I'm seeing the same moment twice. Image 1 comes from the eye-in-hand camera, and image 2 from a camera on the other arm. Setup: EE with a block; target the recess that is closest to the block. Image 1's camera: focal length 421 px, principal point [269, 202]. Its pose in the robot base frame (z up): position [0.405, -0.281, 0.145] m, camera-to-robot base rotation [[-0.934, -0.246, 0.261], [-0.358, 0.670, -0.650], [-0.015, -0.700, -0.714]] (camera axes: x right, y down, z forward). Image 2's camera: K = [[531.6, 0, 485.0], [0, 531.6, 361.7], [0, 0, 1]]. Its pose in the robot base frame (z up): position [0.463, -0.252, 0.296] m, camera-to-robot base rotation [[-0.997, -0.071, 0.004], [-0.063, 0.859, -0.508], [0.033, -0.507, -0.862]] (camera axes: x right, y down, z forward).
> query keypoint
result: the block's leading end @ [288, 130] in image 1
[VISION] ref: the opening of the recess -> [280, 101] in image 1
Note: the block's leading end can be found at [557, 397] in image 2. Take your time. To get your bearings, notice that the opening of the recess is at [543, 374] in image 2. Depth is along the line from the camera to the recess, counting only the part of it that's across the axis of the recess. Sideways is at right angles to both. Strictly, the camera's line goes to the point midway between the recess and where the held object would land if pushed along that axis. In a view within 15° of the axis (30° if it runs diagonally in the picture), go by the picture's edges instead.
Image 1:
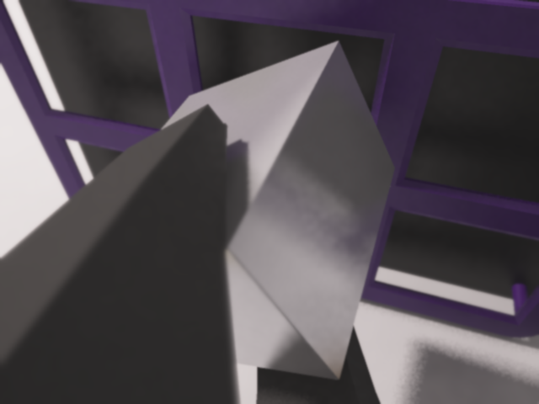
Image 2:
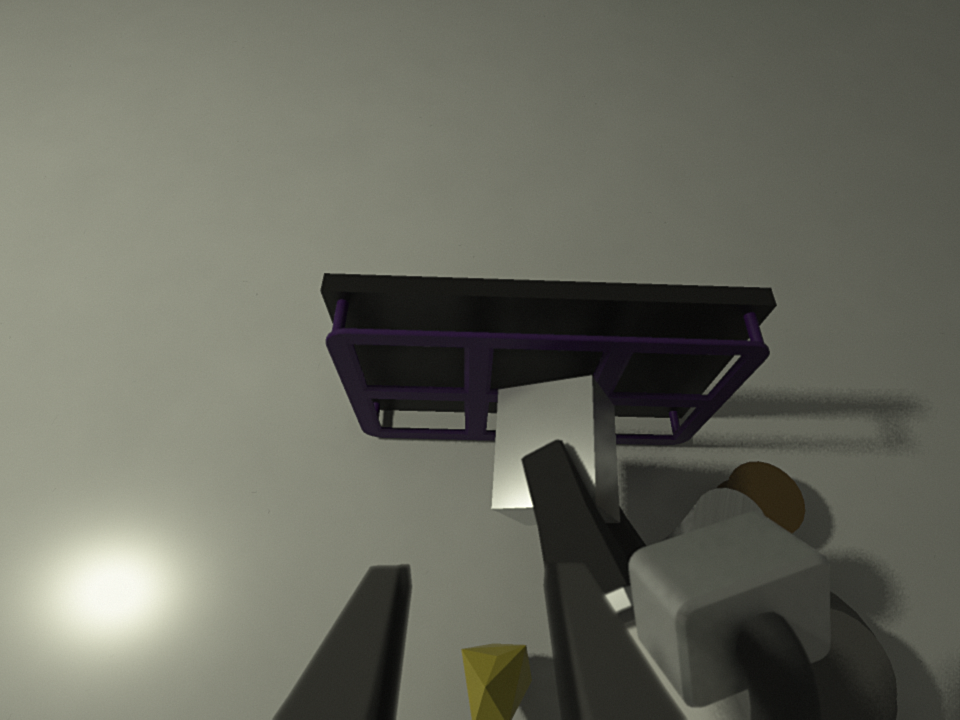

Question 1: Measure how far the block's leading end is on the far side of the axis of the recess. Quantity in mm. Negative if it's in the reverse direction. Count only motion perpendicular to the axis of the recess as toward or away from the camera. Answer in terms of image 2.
1
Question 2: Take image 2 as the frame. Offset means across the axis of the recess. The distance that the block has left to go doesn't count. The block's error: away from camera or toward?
Away from the camera.
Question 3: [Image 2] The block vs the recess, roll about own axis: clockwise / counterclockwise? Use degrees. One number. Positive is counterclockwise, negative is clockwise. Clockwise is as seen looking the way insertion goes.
29
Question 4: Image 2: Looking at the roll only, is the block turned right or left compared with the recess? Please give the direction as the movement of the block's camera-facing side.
Left
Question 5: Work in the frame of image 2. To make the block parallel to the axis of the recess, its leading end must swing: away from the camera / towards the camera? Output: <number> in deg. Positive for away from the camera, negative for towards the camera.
3
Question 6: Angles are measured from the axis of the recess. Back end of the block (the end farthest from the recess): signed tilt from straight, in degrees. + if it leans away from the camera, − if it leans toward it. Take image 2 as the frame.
3°
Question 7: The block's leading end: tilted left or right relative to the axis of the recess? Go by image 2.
Right
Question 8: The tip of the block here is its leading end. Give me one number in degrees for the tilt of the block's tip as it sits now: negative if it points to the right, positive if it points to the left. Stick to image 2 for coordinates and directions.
-3°
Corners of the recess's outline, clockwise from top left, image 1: [188, 16], [383, 41], [359, 173], [207, 143]
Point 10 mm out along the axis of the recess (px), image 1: [268, 121]
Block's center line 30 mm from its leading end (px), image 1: [240, 220]
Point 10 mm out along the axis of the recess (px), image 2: [544, 393]
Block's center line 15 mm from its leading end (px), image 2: [557, 429]
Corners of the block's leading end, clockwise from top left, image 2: [498, 389], [591, 375], [614, 405], [528, 416]
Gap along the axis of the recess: 11 mm
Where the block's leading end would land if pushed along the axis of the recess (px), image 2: [555, 375]
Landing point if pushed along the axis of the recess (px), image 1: [301, 105]
